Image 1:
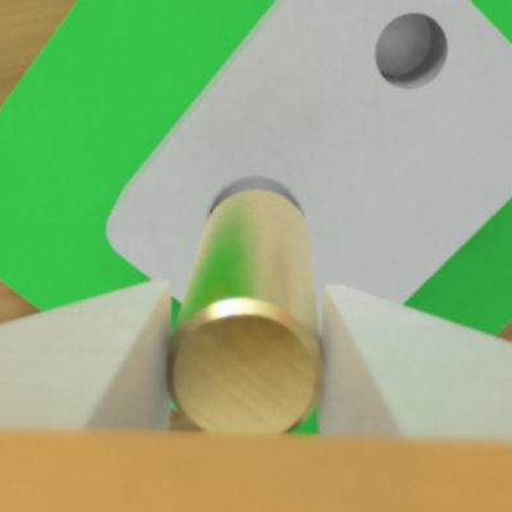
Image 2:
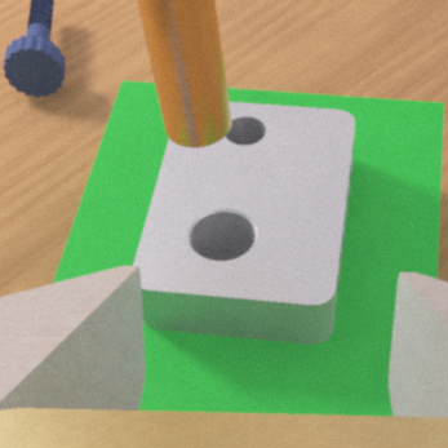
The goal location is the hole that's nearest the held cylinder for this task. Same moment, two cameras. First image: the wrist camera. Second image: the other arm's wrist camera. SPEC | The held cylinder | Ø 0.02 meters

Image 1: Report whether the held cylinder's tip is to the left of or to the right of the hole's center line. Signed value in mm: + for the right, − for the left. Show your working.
Tip at (256, 241), hole at (254, 226)
Gap along the axis ≈ 38.5 mm
Pushed straight in, it lands at (256, 187)
Its miss has a component of 1.8 px to the right
Scale that way ≈ 4.4 px/mm
Offset = 1.8 / 4.4 = 0.4 mm
So: 0.4
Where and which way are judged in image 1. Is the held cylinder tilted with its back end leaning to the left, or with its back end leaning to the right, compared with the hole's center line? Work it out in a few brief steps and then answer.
Tip at (256, 241)
50 mm back along its center line: (247, 341)
If it were straight, that would be at (257, 356)
The difference has a component of 9.8 px to the left
At about 7.29 px/mm, that's 9.8 / 7.29 = 1.3 mm
Its back end leans asin(1.3 / 50) = 1° that way, so its tip points to the right
So: Left
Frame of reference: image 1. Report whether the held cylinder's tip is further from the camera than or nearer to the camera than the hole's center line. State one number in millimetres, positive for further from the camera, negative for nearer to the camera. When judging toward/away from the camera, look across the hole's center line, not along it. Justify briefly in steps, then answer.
Image 1: tip at (256, 241), hole at (254, 226)
Image 2: tip at (198, 128), hole at (222, 234)
Let g be the gap along the axis, d the offset away from image 1's camera, and s the offset to the right in image 1
s ≈ 0.4 mm
In image 1 it looks 2.8 mm out along the axis: 0.3 g + 0.96 d = 2.8
In image 2 it looks 31.8 mm out along the axis: 0.67 g - 0.66 d + 0.34 s = 31.8
Solving: g = 38.3 mm, d = -9.1 mm
So: -9.1
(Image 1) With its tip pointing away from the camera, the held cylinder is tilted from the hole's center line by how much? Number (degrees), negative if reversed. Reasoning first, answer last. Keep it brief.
If it were straight, the held cylinder would be seen about 18° from end-on
It's seen about 16° from end-on
Its back end leans 18 - 16 = 2° nearer to the camera, so its tip points further from the camera
So: 2
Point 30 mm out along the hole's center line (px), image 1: (254, 271)
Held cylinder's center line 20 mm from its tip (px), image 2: (188, 71)
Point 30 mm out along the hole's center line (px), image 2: (215, 167)
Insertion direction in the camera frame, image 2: [0.03, 0.54, 0.84]
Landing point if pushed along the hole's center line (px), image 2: (209, 217)
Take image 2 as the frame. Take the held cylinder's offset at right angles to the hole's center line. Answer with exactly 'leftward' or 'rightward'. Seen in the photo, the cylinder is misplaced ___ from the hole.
leftward
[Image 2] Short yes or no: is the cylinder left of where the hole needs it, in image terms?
Yes
